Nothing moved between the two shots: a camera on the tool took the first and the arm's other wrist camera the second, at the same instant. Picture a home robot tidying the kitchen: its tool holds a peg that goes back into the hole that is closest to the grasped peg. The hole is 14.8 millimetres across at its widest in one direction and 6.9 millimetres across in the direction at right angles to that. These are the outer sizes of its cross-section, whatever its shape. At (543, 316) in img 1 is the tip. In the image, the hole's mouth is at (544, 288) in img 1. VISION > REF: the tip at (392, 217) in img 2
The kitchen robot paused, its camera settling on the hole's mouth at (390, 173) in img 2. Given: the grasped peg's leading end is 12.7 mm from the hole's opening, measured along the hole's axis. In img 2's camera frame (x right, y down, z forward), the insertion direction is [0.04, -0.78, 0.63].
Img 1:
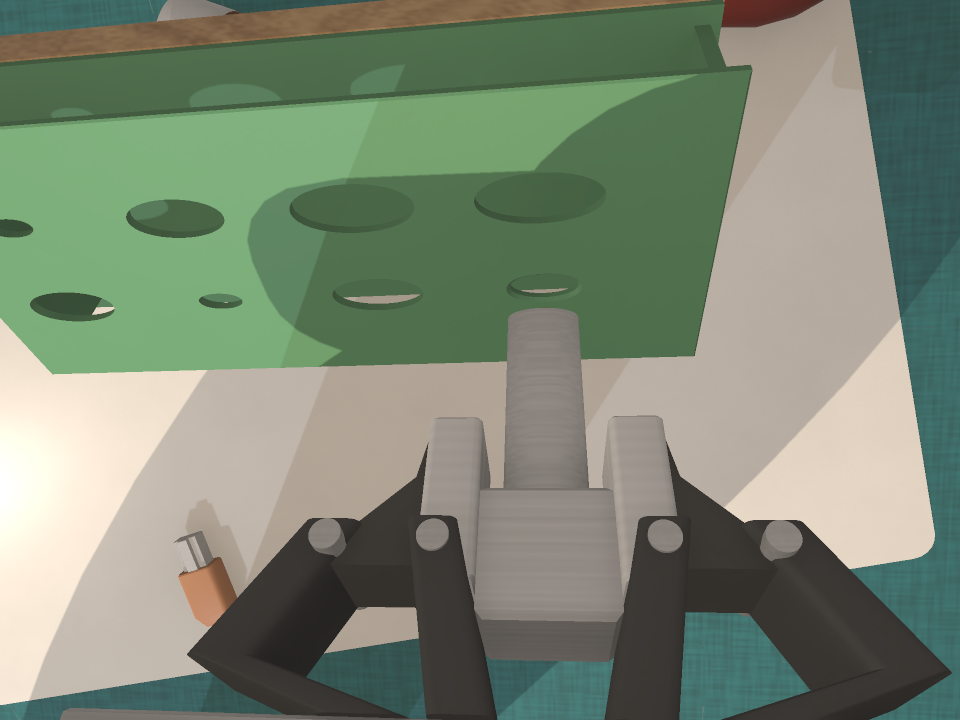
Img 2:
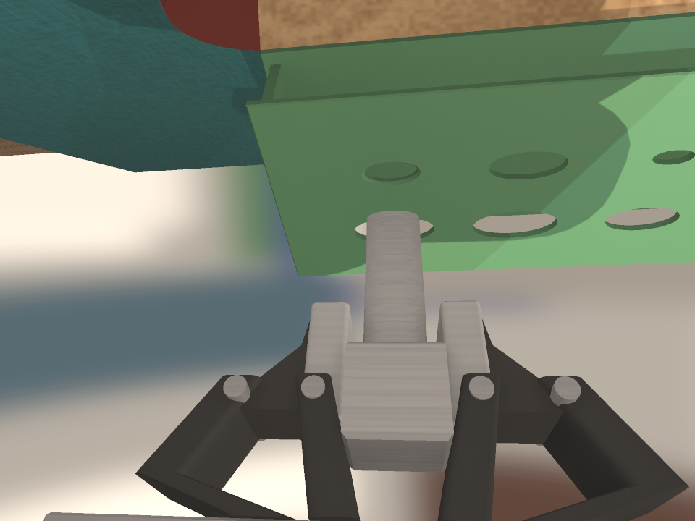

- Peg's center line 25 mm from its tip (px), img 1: (544, 420)
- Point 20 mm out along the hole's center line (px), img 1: (544, 358)
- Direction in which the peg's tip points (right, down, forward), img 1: [0.05, -0.77, 0.64]
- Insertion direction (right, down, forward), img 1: [0.05, -0.76, 0.65]
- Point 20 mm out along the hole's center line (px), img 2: (392, 226)
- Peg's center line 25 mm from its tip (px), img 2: (394, 293)
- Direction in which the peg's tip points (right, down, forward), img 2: [0.05, -0.77, 0.64]
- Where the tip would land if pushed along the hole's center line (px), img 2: (391, 185)
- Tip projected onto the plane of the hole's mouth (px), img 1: (542, 273)

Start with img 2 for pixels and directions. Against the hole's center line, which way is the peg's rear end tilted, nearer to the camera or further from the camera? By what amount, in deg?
Nearer, 1 deg

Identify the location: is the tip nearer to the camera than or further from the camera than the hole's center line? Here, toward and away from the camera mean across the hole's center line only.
Further

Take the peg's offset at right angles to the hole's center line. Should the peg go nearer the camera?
Yes

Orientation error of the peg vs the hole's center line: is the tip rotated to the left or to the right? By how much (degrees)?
0 deg

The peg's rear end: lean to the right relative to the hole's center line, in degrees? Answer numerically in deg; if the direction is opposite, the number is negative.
0
